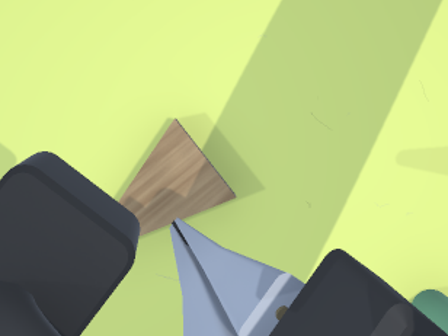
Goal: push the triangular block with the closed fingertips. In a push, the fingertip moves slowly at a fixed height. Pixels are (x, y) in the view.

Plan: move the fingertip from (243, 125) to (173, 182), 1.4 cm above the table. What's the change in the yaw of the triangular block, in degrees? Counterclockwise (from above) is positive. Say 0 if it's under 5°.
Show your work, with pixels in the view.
In the view, it goes mostly left.
The center of mass is at (164, 189).
The push's line passes through the center of mass.
Pushing left, through the center of mass, slides it with almost no turn.
Answer: 0
